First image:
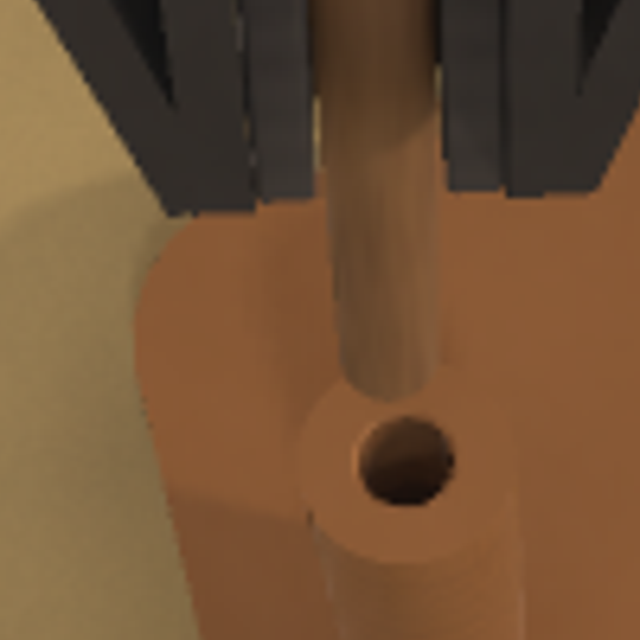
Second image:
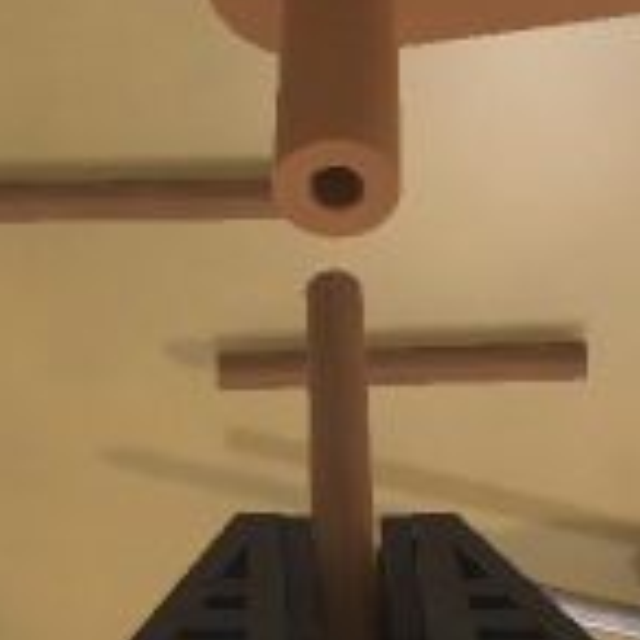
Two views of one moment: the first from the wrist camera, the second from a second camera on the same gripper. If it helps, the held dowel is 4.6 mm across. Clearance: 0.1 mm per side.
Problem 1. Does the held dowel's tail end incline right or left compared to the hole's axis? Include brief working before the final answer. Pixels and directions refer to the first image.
Leading end at (389, 355)
30 mm back along its center line: (374, 70)
If it were straight, that would be at (342, 68)
The difference has a component of 32.1 px right
At about 26.68 px/mm, that's 32.1 / 26.68 = 1.2 mm
Its tail end leans asin(1.2 / 30) = 2° that way, so its leading end points left
Answer: right
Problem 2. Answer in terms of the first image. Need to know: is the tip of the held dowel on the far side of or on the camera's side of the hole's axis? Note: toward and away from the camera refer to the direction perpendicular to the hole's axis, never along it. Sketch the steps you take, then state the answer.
The first image: leading end at (389, 355), hole at (405, 460)
The second image: leading end at (334, 290), hole at (336, 190)
Let g be the gap along the axis, d the offset away from the first image's camera, and s the offset to the right in the first image
s ≈ 0.1 mm
In the first image it looks 5.0 mm out along the axis: 0.33 g + 0.94 d = 5.0
In the second image it looks 8.2 mm out along the axis: 0.66 g - 0.75 d - 0.07 s = 8.2
Solving: g = 13.2 mm, d = 0.7 mm
Answer: far side
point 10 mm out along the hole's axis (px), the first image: (394, 392)
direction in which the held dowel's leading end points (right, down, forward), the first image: [0.06, 0.31, 0.95]
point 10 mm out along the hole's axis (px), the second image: (334, 269)
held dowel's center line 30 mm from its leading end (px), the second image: (344, 581)
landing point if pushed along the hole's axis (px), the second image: (336, 184)
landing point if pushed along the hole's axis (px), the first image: (404, 448)
